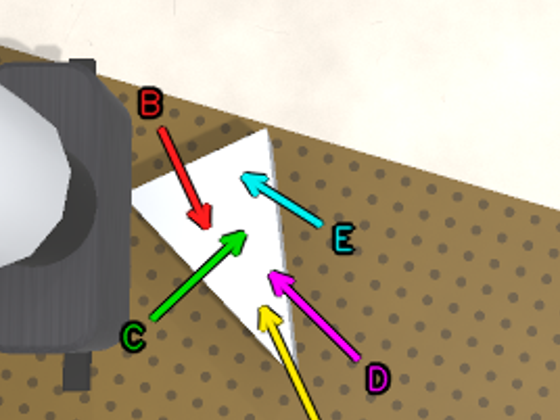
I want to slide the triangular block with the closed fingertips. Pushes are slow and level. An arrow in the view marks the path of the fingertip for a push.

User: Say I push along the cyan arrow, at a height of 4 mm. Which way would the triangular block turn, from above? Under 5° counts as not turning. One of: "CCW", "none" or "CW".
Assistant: CCW
